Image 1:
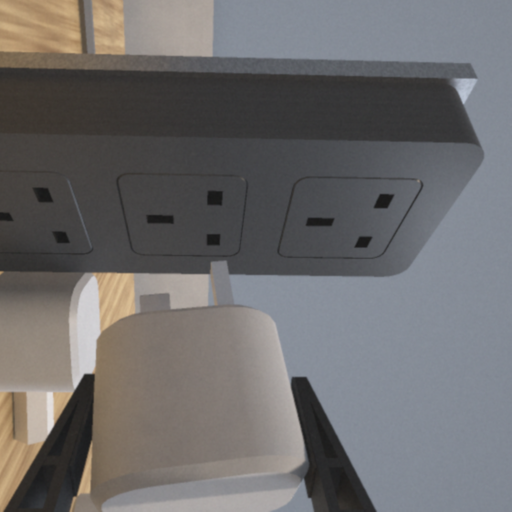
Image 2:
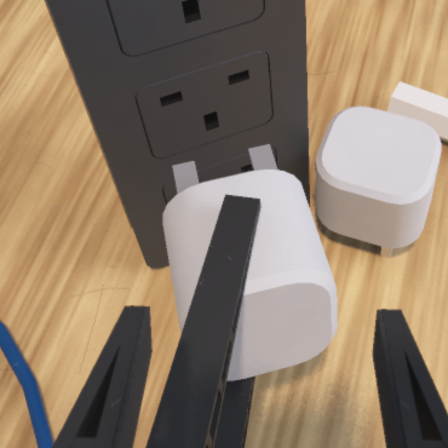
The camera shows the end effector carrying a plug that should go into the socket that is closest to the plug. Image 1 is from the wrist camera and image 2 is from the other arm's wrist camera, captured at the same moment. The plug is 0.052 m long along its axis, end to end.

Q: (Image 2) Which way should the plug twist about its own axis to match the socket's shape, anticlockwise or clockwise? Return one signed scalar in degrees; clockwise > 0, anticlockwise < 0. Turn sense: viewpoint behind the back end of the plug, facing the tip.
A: -1

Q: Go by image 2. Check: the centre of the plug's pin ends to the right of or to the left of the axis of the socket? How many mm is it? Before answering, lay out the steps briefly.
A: Tip at (225, 179), socket at (208, 107)
Gap along the axis ≈ 28.7 mm
Pushed straight in, it lands at (196, 109)
Its miss has a component of 12.2 px to the left
Scale that way ≈ 3.16 px/mm
Offset = 12.2 / 3.16 = 3.9 mm
So: 3.9 mm left

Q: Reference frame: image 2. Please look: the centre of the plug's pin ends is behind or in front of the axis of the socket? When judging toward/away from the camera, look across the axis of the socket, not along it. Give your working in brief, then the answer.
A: Image 2: tip at (225, 179), socket at (208, 107)
Image 1: tip at (182, 294), socket at (184, 219)
Let g be the gap along the axis, d the offset away from image 2's camera, and s the offset to the right in image 2
s ≈ -3.9 mm
In image 2 it looks 21.7 mm out along the axis: 0.78 g + 0.62 d + 0.01 s = 21.7
In image 1 it looks 0.5 mm across the axis (right is positive): -0.98 d + 0.19 s = 0.5
Solving: g = 28.9 mm, d = -1.3 mm
So: in front

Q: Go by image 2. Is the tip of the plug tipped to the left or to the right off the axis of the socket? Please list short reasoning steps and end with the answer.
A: Tip at (225, 179)
50 mm back along its center line: (262, 327)
If it were straight, that would be at (288, 330)
The difference has a component of 22.1 px to the left
At about 3.98 px/mm, that's 22.1 / 3.98 = 5.6 mm
Its back end leans asin(5.6 / 50) = 6° that way, so its tip points to the right
So: right

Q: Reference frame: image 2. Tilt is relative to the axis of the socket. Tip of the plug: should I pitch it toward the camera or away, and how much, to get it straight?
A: Toward, 8°

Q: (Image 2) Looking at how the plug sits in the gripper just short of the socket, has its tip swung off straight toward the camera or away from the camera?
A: Its tip has swung 8° away from the camera.

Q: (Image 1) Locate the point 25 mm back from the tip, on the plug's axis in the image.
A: (190, 379)

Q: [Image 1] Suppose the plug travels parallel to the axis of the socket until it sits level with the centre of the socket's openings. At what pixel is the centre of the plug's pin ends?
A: (186, 212)

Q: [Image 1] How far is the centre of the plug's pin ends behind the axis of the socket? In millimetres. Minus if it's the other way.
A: -4.0

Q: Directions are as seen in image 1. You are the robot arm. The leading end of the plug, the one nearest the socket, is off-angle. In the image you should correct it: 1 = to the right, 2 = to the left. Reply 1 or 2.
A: 1

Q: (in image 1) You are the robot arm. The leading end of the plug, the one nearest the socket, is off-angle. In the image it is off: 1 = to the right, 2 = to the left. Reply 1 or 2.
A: 2
